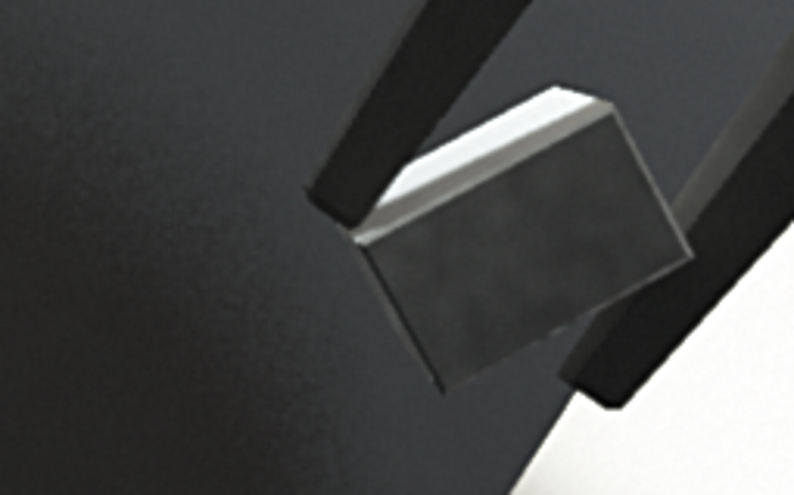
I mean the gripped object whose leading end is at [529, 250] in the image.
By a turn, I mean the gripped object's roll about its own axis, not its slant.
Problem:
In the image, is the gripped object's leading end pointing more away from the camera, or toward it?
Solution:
Toward

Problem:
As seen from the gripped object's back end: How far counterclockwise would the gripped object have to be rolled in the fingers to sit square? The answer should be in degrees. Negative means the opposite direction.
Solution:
-25

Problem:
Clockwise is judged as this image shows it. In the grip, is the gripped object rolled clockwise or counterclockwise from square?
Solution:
Clockwise
